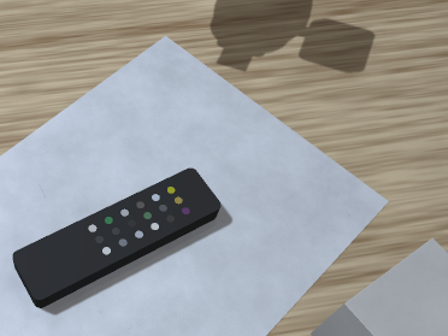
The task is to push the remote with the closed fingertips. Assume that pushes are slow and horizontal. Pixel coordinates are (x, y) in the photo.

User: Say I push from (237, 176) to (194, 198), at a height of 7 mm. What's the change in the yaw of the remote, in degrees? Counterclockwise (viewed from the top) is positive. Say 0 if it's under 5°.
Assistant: 0
